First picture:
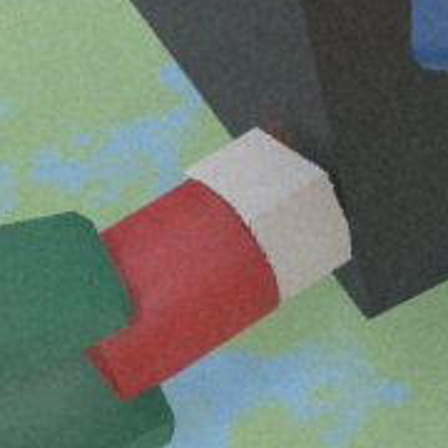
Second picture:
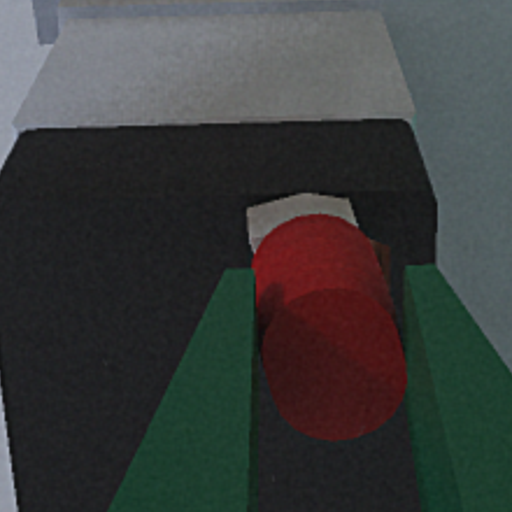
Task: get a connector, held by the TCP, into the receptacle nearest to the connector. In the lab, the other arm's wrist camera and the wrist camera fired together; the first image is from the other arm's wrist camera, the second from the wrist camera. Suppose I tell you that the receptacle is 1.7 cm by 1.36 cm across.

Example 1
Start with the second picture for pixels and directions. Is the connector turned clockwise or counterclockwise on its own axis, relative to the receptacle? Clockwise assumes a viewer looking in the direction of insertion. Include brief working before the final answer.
Across its leading end, its midline runs from x=262, y=264 to x=358, y=238
Matched to the receptacle, that would run from x=261, y=253 to x=360, y=249
So it's rolled about 13° counterclockwise
Final answer: counterclockwise

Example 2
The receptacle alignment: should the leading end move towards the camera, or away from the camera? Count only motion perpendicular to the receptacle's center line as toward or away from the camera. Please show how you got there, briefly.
The second picture: leading end at x=310, y=251, receptacle at x=339, y=286
The first picture: leading end at x=310, y=194, receptacle at x=302, y=183
Let g be the gap along the axis, d the offset away from the second picture's camera, and s the offset to the right in the second picture
s ≈ -3.4 mm
In the second picture it looks -5.0 mm out along the axis: 0.54 g + 0.84 d + 0.02 s = -5.0
In the first picture it looks -0.3 mm out along the axis: 0.98 g + 0.17 d + 0.13 s = -0.3
Solving: g = 1.3 mm, d = -6.7 mm
Final answer: away

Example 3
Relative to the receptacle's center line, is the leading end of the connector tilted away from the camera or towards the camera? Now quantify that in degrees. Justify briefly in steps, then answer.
If it were straight, the connector would be seen about 31° from end-on
It's seen about 24° from end-on
Its back end leans 31 - 24 = 7° towards the camera, so its leading end points away from the camera
Final answer: 7 deg away

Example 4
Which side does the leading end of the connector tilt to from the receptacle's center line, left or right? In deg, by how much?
3 deg left
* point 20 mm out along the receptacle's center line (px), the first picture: x=150, y=254
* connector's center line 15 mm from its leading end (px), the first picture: x=201, y=262
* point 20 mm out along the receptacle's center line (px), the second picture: x=352, y=378
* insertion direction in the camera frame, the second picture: [-0.02, -0.35, 0.94]
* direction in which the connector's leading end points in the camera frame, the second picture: [-0.06, -0.22, 0.97]
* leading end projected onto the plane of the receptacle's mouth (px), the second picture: x=310, y=246
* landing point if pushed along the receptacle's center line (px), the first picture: x=319, y=189

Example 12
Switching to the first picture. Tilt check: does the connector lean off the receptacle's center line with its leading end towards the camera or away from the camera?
away

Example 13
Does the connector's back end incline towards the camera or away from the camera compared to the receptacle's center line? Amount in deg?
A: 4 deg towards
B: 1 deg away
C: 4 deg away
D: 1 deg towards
A

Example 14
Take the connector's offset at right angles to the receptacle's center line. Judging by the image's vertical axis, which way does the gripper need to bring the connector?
Up

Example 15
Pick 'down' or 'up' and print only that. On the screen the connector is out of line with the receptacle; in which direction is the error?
down
